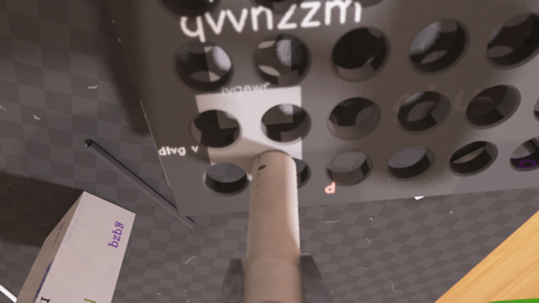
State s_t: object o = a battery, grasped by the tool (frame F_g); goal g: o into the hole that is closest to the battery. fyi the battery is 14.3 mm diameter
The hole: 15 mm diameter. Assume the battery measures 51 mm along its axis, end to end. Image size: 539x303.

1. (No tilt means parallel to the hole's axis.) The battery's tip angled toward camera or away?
toward

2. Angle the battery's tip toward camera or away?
away

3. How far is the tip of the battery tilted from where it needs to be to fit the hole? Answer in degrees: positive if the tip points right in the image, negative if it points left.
+4°

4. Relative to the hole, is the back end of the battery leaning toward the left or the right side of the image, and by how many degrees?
Toward the left side, 4 degrees

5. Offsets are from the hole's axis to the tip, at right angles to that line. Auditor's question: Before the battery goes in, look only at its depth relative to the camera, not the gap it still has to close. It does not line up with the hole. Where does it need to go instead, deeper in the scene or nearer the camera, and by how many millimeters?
Deeper in the scene, 5 mm

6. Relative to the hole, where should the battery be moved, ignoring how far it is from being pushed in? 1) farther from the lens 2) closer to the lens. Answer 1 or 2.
1

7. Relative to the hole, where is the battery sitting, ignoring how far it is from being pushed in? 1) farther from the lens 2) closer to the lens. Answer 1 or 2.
2

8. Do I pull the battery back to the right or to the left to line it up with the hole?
right

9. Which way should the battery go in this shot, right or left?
It should go right.
